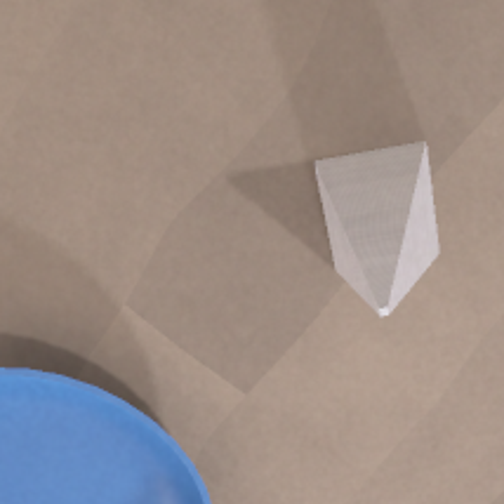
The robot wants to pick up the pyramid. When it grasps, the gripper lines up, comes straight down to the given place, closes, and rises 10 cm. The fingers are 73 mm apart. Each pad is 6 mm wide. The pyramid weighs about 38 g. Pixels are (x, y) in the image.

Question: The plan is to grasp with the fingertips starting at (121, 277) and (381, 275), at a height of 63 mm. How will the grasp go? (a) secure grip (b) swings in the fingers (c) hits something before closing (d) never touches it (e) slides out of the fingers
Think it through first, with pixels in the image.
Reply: Way in: a finger hits the pyramid at (387, 306).
Answer: c
